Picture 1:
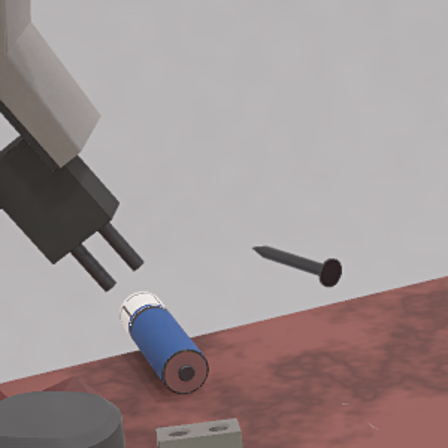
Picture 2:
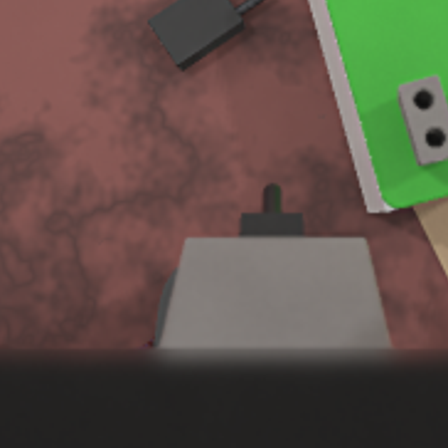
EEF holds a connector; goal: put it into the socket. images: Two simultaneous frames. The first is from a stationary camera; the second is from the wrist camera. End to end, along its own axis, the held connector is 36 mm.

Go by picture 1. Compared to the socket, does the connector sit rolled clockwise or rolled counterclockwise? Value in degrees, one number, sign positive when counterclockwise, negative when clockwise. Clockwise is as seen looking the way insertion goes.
-17
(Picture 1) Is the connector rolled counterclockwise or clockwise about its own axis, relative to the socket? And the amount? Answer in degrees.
17° clockwise
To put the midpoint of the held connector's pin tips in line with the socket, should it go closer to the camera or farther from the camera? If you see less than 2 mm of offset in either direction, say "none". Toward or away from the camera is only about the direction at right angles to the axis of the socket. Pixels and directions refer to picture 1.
closer
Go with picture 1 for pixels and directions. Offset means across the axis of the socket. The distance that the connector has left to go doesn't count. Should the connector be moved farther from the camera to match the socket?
No
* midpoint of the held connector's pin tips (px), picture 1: (124, 276)
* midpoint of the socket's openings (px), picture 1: (198, 429)
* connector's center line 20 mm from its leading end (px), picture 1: (62, 206)
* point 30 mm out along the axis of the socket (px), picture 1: (182, 284)
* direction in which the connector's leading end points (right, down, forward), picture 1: [0.65, 0.71, 0.29]
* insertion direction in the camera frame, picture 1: [0.11, 0.94, 0.33]
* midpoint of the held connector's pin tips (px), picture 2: (272, 212)
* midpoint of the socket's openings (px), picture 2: (429, 118)
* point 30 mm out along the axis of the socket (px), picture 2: (441, 98)
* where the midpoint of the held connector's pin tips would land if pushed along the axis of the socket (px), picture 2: (293, 208)
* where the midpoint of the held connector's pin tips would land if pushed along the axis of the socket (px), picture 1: (138, 390)
